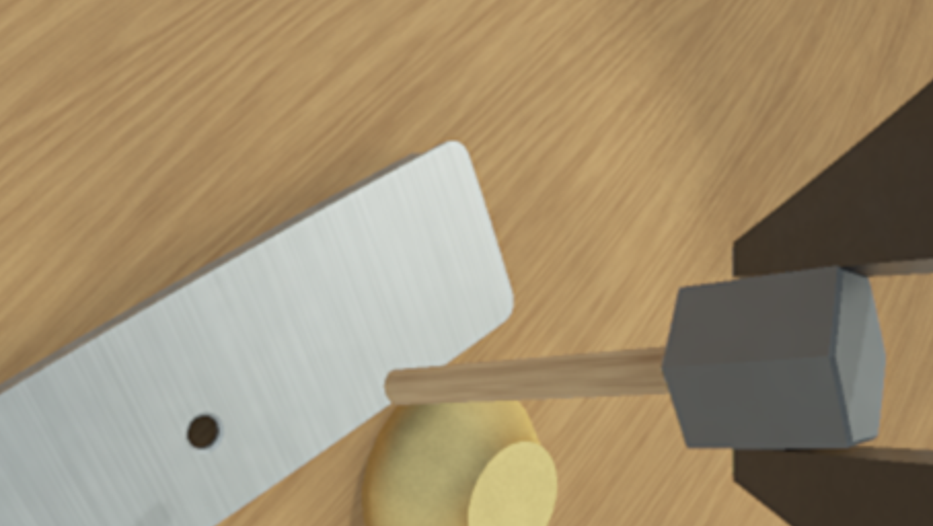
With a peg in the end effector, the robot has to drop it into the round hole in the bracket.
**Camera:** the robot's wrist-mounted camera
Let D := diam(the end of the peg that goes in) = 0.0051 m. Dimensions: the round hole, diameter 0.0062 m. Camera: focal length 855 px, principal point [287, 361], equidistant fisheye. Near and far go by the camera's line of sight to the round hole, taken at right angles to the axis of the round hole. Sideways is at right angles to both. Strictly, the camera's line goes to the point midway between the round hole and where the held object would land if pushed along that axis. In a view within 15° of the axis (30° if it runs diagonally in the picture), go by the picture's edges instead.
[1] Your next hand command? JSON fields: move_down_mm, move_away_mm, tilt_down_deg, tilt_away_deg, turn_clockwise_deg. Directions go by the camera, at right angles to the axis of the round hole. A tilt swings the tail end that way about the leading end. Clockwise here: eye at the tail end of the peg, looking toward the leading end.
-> {"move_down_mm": 17.7, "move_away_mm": -8.5, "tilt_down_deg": 13, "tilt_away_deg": 1, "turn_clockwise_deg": 0}
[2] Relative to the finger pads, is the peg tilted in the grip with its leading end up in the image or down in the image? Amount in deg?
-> 3.5 degrees down
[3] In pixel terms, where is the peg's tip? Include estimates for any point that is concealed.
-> [397, 386]
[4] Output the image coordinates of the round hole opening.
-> [204, 433]
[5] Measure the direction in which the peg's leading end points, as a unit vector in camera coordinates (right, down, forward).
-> [-0.57, 0.06, 0.82]
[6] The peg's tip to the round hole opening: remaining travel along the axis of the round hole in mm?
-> 32.6 mm
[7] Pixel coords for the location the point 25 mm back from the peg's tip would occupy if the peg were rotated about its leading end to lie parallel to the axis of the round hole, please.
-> [522, 423]
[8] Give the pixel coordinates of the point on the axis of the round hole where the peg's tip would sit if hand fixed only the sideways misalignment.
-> [306, 486]
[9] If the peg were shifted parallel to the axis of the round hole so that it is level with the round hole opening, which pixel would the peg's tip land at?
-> [282, 353]
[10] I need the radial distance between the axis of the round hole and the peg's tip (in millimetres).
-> 19.6
